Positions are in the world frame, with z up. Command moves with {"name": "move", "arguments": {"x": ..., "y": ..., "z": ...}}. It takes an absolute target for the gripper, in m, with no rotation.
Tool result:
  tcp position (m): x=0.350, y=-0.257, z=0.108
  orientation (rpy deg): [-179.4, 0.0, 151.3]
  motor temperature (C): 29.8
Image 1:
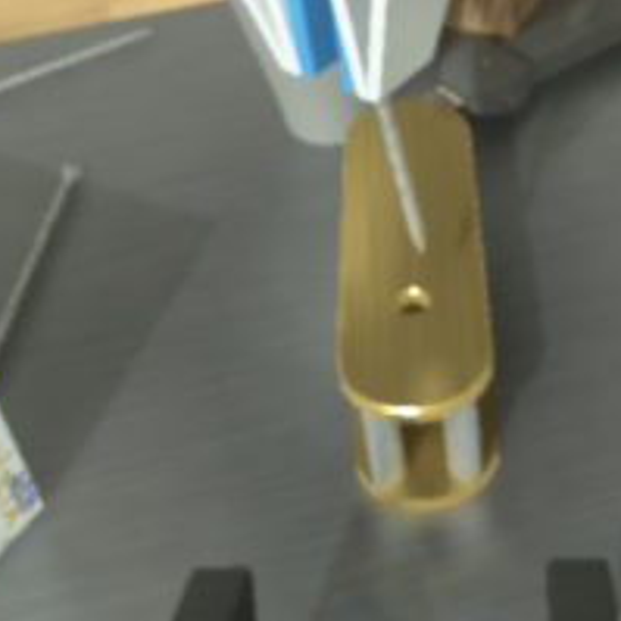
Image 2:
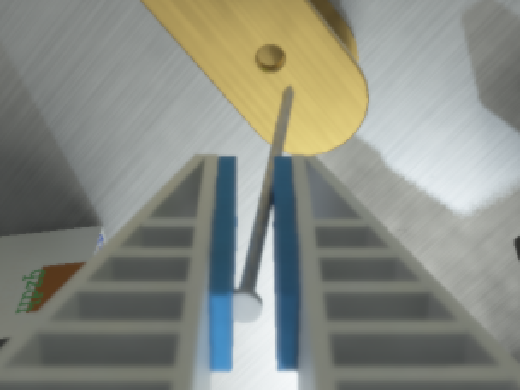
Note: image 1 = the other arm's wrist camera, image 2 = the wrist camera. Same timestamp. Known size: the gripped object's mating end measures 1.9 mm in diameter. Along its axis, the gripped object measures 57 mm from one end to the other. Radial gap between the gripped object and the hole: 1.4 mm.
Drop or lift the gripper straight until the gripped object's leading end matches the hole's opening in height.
{"name": "move", "arguments": {"x": 0.350, "y": -0.257, "z": 0.097}}
